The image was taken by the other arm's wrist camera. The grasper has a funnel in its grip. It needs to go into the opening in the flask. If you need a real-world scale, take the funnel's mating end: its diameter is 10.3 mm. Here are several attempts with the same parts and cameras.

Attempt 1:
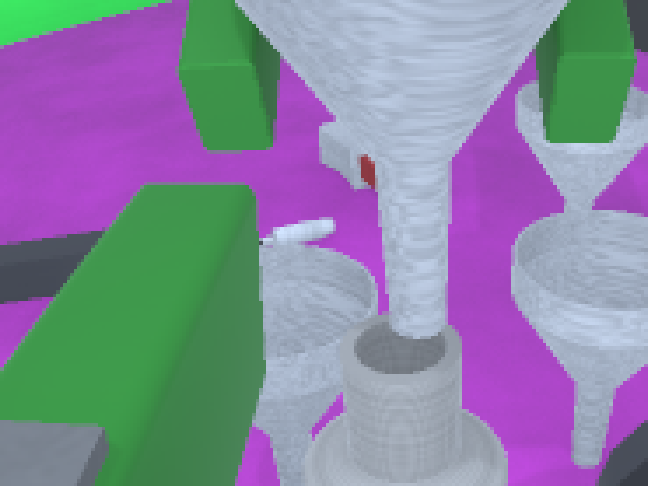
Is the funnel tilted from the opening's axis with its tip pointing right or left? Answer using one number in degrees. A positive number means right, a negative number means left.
1
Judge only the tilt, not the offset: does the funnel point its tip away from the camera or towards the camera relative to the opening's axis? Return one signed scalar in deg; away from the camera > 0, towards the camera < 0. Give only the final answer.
0
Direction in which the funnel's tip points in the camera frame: [0.04, 0.82, 0.58]

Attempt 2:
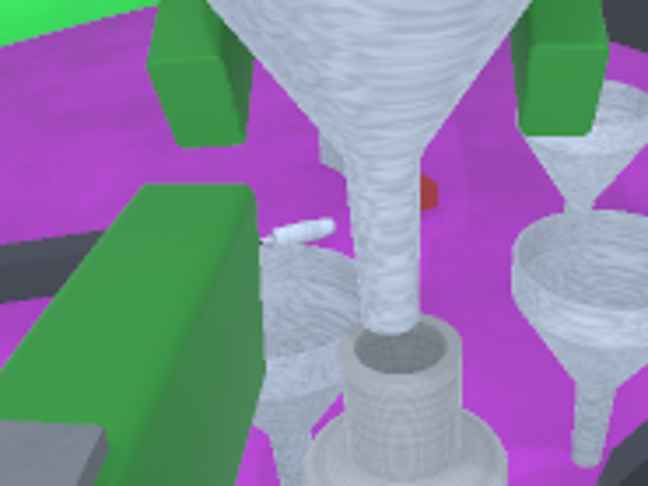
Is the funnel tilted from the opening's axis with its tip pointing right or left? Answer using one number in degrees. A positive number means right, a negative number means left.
0
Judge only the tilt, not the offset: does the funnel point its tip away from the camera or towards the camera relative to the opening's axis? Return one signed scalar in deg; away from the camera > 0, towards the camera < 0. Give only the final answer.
0
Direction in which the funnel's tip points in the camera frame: [0.03, 0.82, 0.58]

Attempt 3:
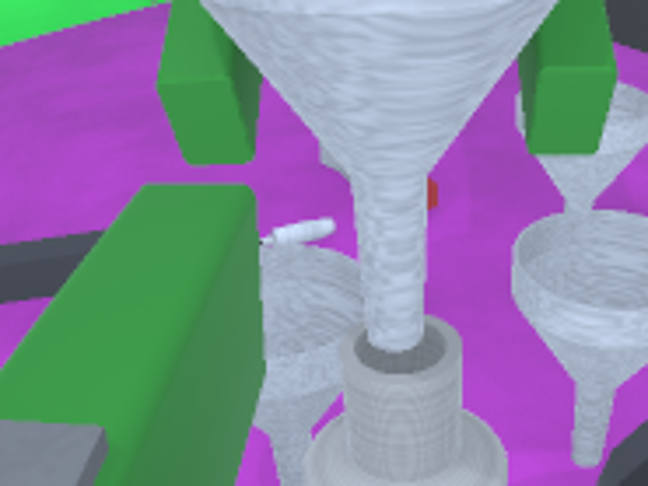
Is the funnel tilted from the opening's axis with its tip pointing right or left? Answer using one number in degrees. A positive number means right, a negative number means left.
0
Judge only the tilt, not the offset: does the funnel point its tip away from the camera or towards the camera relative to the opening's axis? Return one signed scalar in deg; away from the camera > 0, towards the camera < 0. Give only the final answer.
0
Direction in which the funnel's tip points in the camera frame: [0.02, 0.82, 0.58]

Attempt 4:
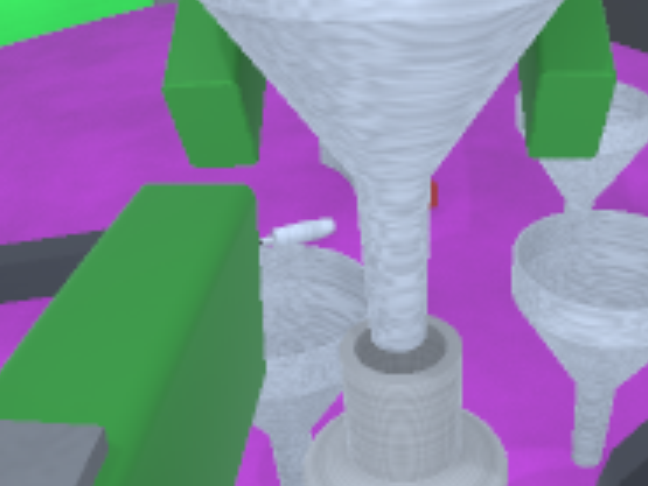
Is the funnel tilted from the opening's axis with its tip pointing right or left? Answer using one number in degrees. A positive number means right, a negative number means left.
0
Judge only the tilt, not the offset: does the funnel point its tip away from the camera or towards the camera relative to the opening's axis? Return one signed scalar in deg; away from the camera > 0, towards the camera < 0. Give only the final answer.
0
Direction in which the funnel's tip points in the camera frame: [0.03, 0.82, 0.58]

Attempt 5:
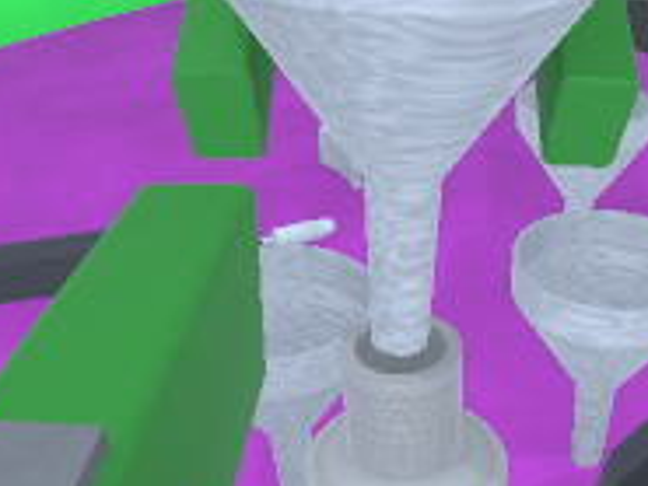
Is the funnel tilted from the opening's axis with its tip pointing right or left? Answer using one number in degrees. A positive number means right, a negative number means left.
-3
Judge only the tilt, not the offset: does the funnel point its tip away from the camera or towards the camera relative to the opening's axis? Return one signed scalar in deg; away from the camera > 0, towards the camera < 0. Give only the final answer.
0
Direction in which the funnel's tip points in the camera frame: [-0.02, 0.82, 0.58]

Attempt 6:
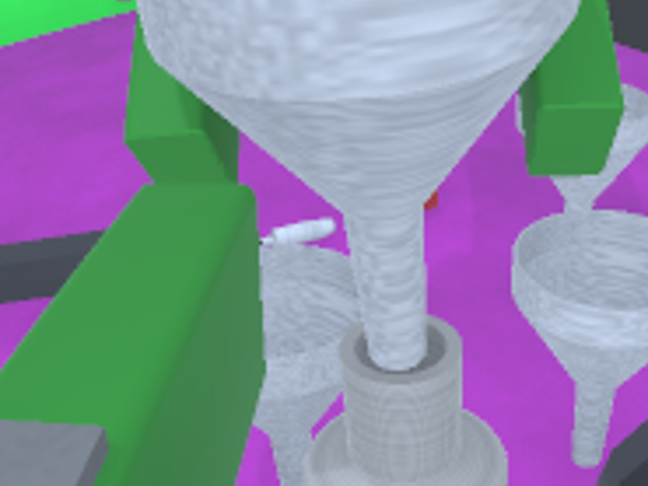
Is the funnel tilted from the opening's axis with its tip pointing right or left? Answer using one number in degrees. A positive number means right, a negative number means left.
3
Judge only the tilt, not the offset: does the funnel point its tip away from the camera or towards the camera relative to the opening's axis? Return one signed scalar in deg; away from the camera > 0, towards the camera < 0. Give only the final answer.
9
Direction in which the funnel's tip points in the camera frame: [0.07, 0.71, 0.70]
